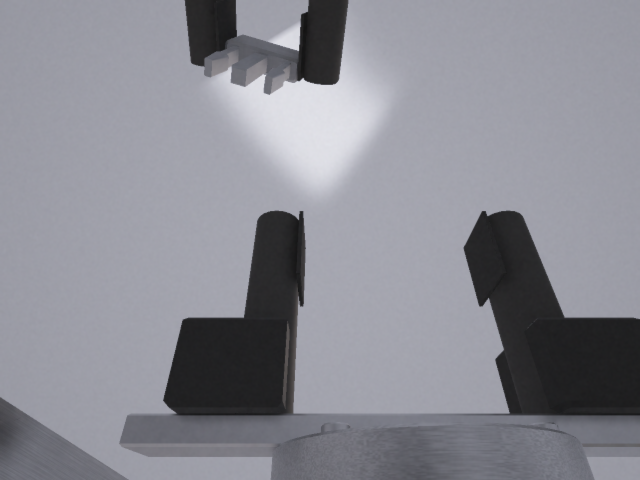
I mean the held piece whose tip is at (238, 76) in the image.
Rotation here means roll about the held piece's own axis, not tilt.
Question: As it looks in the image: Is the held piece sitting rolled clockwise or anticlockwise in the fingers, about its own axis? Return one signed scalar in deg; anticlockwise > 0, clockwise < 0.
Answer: -7
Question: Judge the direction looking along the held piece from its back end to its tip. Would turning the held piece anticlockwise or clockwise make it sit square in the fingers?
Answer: Clockwise
